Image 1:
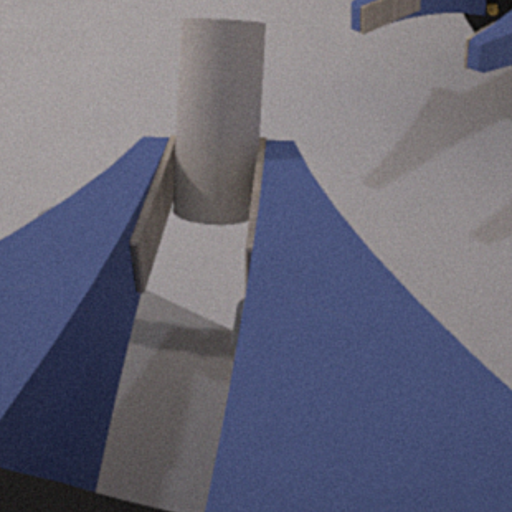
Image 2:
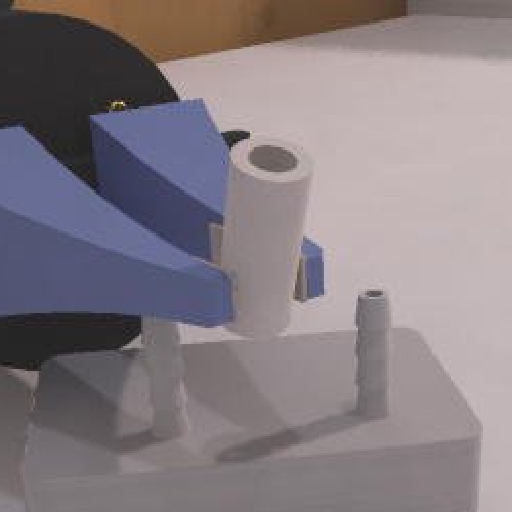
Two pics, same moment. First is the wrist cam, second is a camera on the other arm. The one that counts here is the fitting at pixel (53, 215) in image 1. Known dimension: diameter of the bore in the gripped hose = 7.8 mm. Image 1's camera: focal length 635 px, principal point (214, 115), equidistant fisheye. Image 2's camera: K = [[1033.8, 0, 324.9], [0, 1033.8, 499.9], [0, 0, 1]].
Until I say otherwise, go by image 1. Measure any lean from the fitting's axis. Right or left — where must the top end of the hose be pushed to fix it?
It must be pushed to the left.
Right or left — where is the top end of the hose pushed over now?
It is pushed over to the right.
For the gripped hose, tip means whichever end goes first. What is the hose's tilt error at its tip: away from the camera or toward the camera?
The tip is off by 18° toward the camera.
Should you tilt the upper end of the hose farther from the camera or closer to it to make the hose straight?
closer
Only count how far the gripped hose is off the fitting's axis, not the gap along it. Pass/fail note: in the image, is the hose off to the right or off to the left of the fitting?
Off to the right
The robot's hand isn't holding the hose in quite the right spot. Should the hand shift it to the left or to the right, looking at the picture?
It should shift it to the left.
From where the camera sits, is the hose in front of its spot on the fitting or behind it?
in front
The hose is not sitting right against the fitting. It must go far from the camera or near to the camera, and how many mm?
Far from the camera, by 8.5 mm.
